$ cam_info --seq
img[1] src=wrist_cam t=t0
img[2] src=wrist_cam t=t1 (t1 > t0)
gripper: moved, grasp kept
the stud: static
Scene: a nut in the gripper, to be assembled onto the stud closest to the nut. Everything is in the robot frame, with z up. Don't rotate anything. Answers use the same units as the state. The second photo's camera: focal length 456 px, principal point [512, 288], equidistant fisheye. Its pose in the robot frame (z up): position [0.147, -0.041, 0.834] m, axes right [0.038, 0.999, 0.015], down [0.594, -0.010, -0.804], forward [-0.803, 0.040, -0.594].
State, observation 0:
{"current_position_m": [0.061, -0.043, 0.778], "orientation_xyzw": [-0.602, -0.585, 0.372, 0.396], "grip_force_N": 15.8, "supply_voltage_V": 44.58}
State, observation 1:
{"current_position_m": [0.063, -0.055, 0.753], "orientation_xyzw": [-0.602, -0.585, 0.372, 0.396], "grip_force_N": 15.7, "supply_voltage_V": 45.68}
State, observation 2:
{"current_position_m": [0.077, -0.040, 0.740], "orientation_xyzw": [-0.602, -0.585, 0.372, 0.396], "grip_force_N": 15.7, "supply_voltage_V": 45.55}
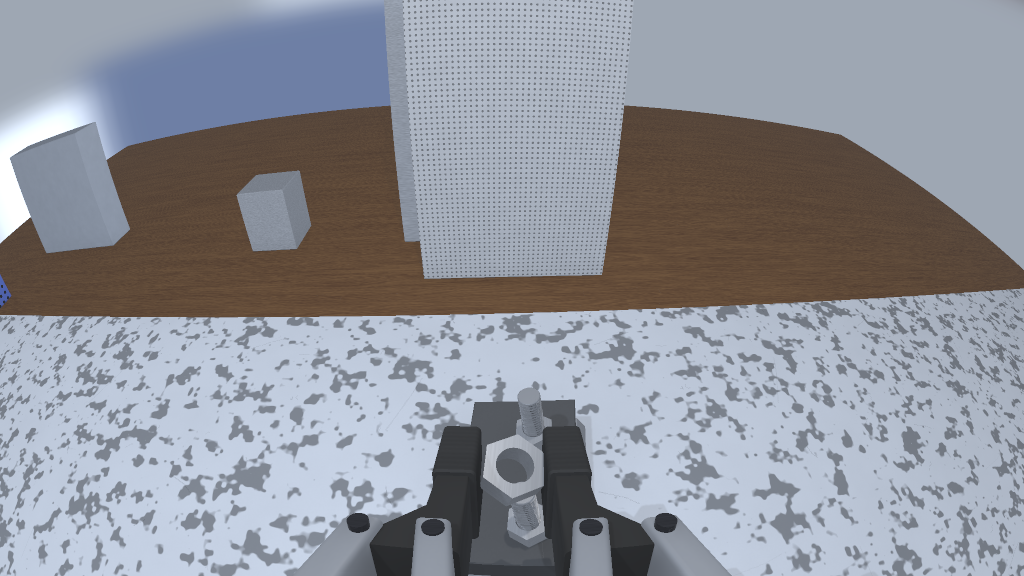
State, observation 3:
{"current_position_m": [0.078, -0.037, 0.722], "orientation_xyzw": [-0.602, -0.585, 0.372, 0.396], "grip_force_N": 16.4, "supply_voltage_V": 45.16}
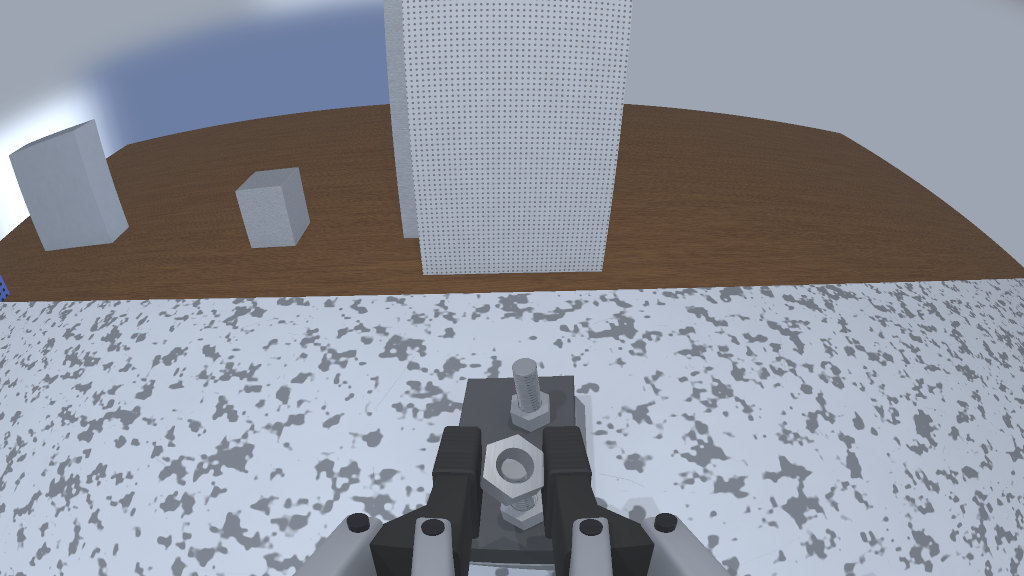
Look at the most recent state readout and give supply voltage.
45.16 V
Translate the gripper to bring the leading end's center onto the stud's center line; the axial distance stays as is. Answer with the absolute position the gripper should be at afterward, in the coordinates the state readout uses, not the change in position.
[0.065, -0.037, 0.722]
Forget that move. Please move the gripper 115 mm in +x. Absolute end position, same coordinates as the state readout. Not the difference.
[0.193, -0.037, 0.722]
